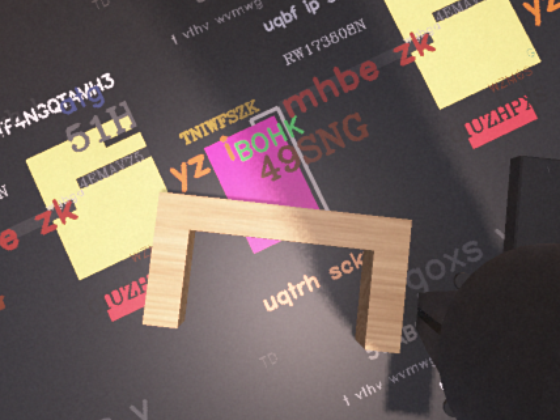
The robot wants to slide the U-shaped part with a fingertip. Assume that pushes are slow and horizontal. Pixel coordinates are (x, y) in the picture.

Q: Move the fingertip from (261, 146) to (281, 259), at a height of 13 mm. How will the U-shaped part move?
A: It slides along with almost no turn.
